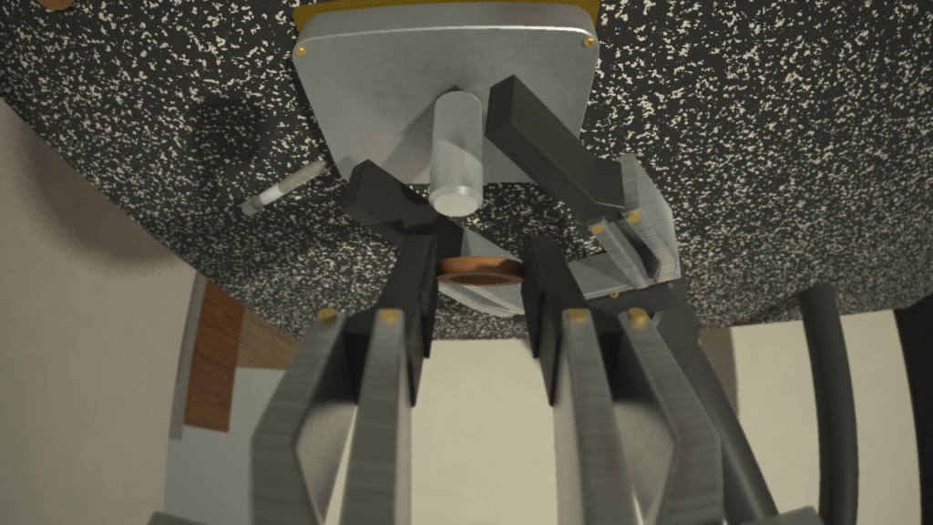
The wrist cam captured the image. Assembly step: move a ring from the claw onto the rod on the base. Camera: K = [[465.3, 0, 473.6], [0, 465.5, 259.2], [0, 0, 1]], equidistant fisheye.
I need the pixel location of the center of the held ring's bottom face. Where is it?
(480, 264)
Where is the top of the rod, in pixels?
(455, 205)
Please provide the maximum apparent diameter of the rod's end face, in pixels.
44
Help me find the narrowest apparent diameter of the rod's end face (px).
23
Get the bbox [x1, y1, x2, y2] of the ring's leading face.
[436, 255, 524, 272]
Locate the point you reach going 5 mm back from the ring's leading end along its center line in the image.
(480, 279)
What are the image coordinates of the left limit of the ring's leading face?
(436, 263)
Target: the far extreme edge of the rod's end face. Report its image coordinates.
(456, 216)
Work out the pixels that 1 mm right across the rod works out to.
2.7
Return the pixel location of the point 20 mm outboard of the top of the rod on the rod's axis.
(454, 254)
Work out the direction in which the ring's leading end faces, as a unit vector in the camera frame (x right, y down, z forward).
[0.03, -0.98, 0.19]
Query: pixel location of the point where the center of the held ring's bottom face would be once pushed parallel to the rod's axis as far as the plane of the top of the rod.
(479, 207)
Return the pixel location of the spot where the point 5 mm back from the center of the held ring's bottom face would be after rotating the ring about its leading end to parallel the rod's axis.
(480, 278)
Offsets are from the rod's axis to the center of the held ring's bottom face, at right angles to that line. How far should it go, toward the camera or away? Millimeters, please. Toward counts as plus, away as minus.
+1.2 mm
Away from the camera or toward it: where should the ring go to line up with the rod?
Toward it
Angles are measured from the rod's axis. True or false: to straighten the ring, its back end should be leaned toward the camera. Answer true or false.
true
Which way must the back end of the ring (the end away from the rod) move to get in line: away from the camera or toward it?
Toward it
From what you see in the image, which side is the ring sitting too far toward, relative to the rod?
The right
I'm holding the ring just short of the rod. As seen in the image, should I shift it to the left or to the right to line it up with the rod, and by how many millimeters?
To the left, 8.9 mm
